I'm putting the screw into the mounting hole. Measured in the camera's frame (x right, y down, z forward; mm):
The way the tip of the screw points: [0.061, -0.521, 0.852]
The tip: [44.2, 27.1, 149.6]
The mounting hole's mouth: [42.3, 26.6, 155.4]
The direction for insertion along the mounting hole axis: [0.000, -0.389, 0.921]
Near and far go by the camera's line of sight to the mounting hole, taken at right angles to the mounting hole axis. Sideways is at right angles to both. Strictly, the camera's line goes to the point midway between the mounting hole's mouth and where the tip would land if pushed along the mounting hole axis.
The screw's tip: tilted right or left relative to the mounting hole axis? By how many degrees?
right, 7 degrees
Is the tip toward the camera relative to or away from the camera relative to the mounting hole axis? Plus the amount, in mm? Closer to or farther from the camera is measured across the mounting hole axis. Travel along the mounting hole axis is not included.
toward, 0.7 mm
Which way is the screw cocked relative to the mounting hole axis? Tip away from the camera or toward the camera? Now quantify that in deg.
toward, 6 degrees
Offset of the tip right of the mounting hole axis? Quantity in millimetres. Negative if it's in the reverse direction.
2.6
